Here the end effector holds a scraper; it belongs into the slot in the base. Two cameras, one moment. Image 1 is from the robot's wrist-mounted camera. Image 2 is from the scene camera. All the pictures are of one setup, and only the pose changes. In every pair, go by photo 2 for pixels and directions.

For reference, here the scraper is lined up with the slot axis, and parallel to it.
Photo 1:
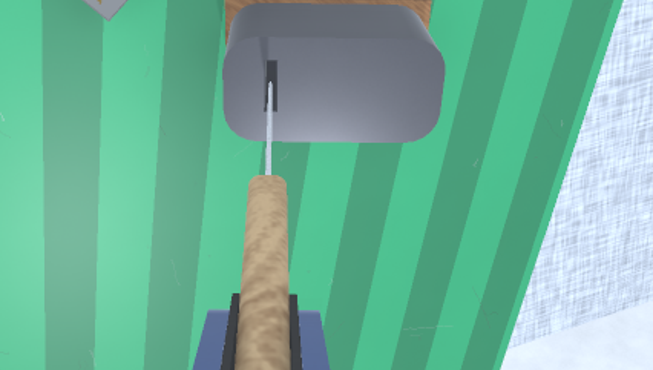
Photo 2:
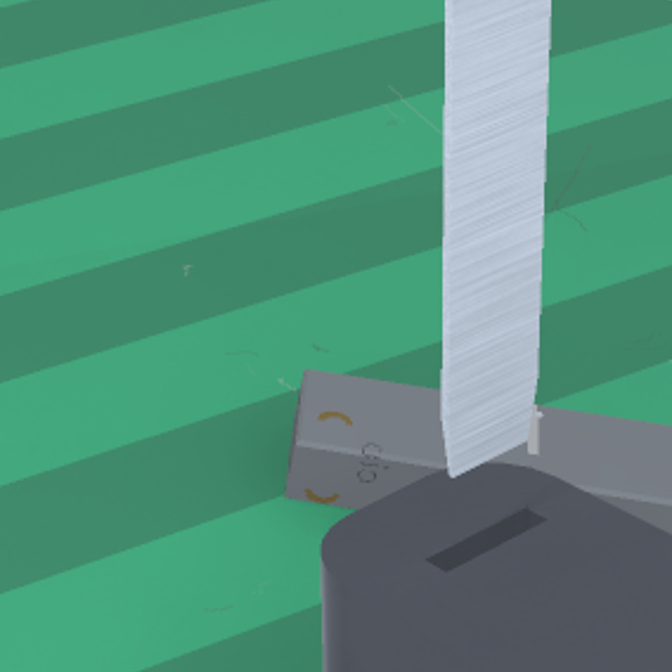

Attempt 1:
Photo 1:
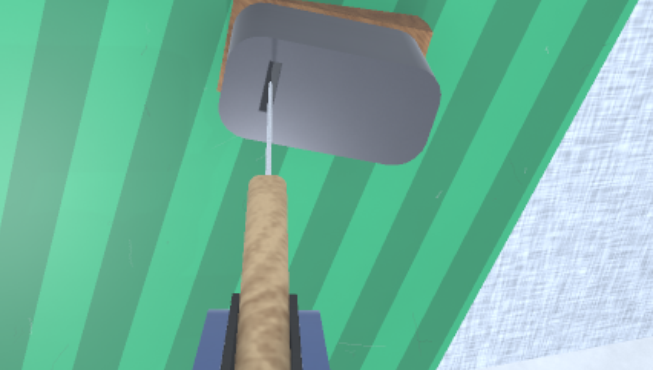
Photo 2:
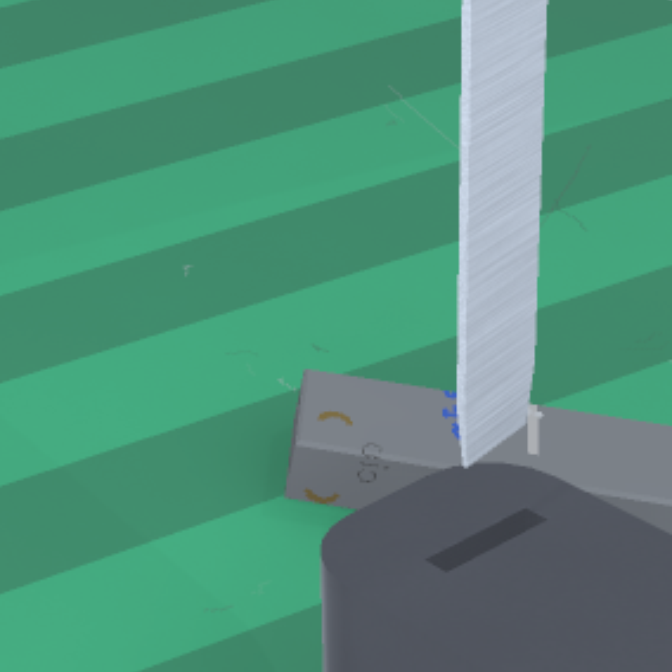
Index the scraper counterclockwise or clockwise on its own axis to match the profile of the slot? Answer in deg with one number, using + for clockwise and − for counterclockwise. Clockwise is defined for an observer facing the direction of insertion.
11
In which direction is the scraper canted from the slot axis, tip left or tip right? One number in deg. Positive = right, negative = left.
0
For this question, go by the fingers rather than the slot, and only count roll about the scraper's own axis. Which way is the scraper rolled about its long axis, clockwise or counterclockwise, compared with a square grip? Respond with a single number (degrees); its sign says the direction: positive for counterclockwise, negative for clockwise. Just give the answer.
0
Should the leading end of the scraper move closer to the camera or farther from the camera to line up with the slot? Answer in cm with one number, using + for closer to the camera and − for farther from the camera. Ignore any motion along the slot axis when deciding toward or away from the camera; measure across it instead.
0.07
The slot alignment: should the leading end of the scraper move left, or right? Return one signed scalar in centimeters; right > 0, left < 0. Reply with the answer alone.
-0.06
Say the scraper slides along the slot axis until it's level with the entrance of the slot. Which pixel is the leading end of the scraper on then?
(492,534)
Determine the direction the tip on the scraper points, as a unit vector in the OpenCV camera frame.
[0.12, 0.86, 0.50]

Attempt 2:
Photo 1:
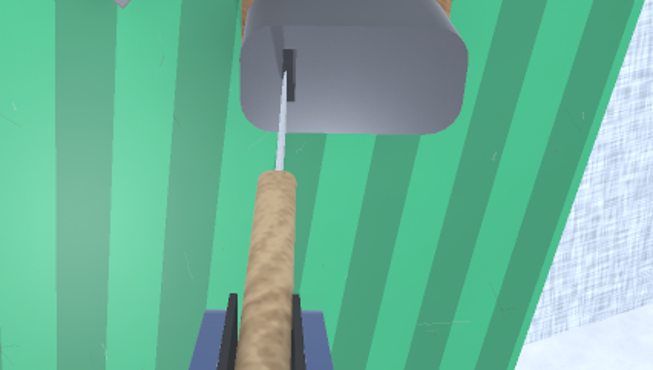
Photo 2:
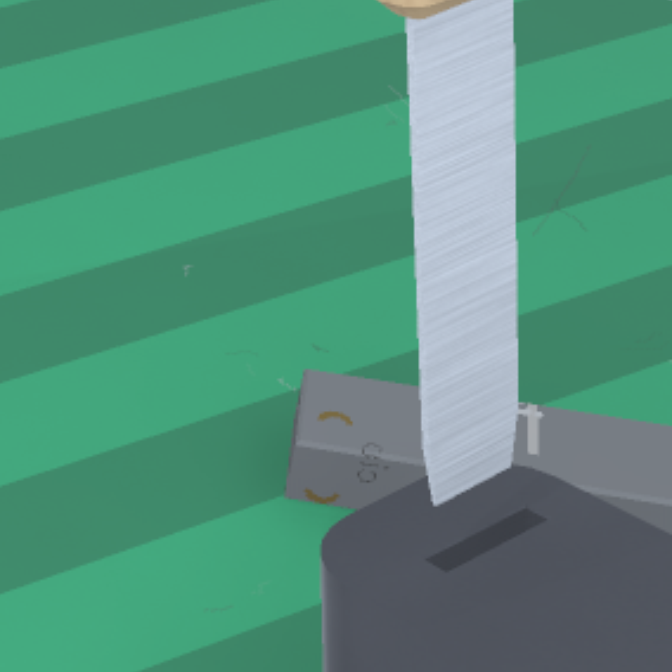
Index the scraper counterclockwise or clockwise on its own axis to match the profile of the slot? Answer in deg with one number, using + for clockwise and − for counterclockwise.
0
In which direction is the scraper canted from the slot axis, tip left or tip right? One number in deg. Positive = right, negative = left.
2
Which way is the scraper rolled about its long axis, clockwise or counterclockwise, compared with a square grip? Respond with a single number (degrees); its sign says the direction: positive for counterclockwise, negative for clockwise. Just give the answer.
0
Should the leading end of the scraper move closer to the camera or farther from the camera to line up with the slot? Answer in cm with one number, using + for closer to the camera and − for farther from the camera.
-0.04
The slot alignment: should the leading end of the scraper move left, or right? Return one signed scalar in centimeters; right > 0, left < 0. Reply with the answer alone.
0.18
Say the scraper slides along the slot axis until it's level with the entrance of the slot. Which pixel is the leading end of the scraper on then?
(471,539)
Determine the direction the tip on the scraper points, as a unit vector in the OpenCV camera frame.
[0.15, 0.86, 0.49]

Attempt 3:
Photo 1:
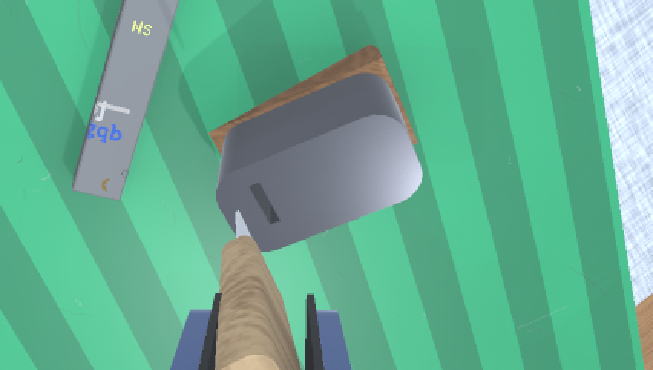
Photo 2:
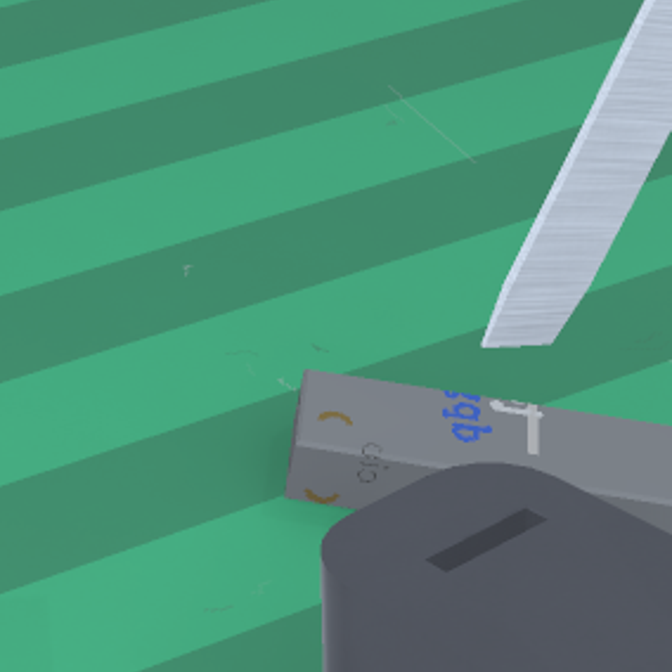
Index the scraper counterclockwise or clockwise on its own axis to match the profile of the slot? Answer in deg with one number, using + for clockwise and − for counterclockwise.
-1
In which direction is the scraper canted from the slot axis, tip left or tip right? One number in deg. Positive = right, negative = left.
-23
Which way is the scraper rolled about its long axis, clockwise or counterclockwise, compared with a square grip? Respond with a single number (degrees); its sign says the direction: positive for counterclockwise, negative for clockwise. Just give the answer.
26
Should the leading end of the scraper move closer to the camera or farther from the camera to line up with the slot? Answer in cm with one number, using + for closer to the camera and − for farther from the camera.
0.66
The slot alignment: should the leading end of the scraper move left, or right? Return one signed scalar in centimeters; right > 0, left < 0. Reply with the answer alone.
-0.27
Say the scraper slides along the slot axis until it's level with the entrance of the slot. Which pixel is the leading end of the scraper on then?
(511,508)
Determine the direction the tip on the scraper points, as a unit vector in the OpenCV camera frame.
[-0.28, 0.82, 0.50]
